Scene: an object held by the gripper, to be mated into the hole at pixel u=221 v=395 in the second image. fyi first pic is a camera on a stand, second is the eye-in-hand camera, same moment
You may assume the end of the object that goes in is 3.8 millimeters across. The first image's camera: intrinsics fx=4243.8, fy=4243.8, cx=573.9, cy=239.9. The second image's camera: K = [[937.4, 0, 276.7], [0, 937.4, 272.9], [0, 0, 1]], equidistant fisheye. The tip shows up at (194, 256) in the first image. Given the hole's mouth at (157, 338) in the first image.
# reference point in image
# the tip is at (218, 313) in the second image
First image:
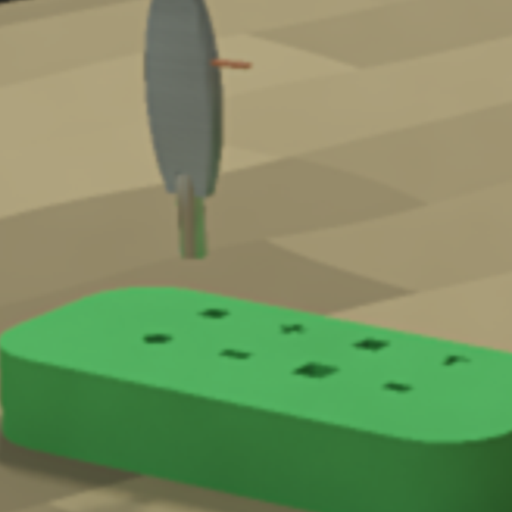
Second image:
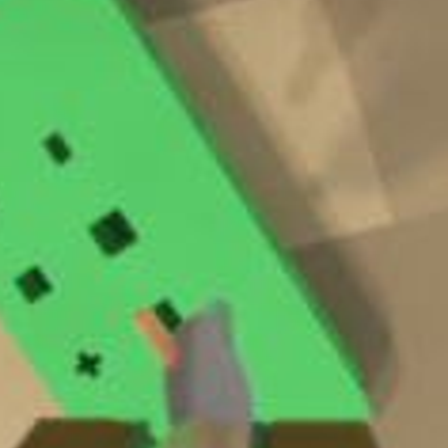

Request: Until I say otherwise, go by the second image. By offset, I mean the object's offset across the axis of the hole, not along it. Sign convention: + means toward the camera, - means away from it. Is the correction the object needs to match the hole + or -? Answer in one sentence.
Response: The correction is -.
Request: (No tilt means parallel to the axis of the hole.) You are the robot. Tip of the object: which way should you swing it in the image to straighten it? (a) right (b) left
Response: a
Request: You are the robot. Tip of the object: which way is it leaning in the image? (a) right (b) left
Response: b
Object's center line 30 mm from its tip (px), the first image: (180, 40)
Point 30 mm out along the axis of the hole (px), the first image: (151, 131)
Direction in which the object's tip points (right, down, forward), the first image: [0.04, 0.96, 0.28]
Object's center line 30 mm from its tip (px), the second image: (208, 422)
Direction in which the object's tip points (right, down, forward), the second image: [-0.03, -0.27, 0.96]
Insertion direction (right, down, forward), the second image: [0.00, -0.25, 0.97]
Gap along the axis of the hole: 16.8 mm
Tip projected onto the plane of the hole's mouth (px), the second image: (225, 276)
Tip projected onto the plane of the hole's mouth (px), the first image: (197, 373)
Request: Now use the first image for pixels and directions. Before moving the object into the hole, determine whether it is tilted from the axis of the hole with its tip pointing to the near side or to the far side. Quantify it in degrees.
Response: Near side, 1°
